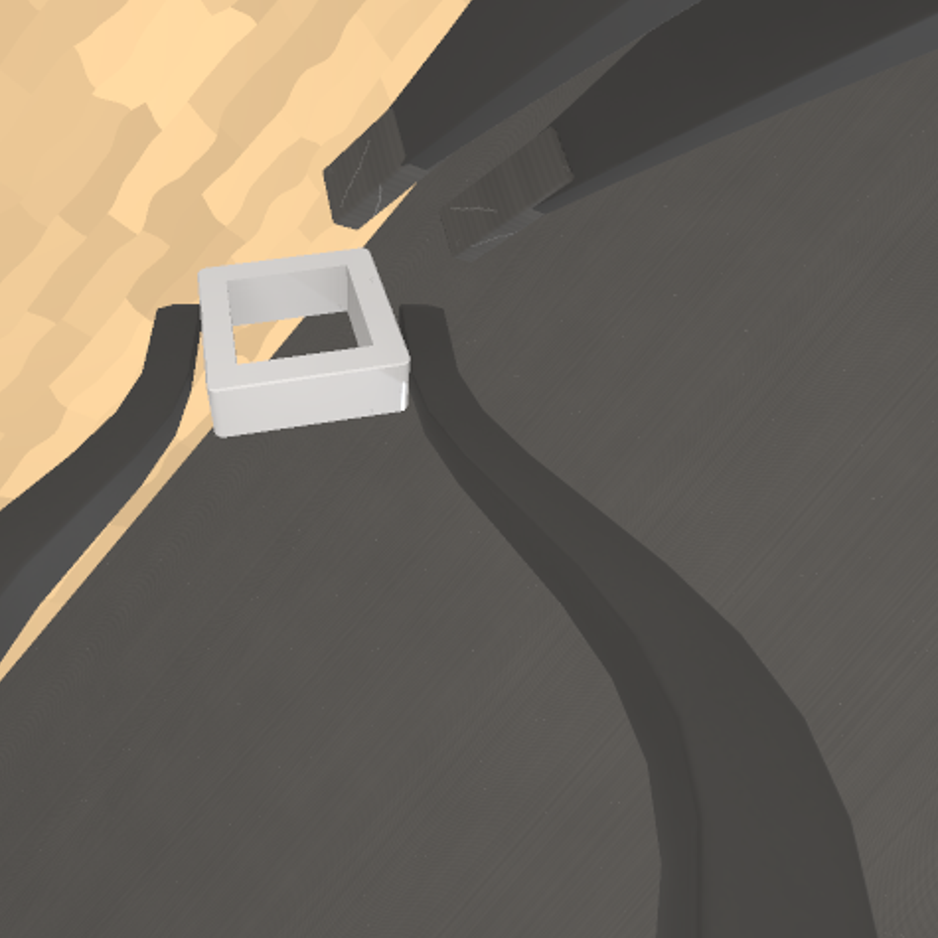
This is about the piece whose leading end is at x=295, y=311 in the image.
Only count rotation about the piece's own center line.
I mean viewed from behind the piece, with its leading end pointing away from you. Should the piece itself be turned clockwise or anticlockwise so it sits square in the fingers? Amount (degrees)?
anticlockwise, 9°
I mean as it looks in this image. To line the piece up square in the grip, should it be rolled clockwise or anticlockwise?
clockwise
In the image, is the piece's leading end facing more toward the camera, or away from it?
toward
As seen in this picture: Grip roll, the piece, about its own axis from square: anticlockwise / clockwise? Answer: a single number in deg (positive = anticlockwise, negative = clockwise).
9
